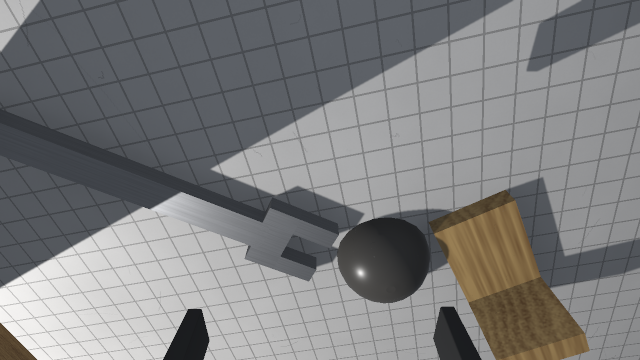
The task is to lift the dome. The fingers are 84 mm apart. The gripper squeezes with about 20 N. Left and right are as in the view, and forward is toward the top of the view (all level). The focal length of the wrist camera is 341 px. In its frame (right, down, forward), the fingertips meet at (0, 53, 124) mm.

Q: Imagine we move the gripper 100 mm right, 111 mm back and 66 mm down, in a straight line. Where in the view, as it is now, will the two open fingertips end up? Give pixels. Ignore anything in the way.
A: (404, 350) and (525, 349)

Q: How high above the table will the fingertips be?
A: 27 mm

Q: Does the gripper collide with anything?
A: Yes.
